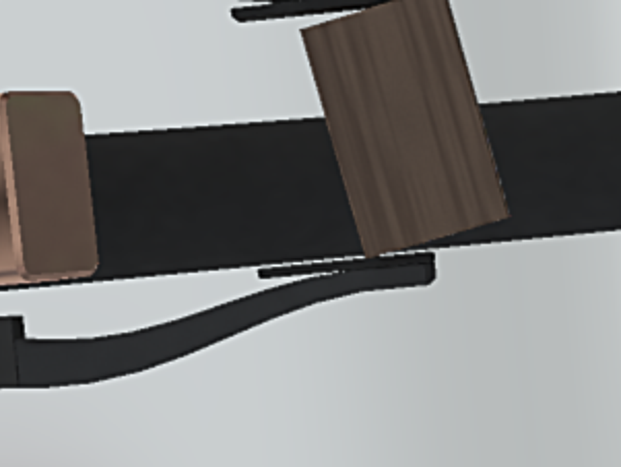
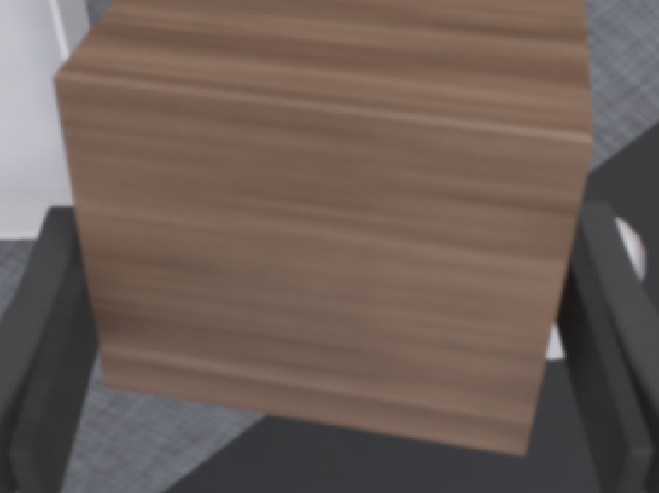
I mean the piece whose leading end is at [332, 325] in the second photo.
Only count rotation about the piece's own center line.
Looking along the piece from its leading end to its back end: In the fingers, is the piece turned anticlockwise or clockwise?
anticlockwise

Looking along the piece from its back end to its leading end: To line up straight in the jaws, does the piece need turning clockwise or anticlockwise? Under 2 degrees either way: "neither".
anticlockwise

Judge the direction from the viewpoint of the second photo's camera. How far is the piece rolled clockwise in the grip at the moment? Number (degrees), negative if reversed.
10.6

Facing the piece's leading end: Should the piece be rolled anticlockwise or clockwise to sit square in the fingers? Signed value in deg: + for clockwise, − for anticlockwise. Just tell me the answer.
10.6
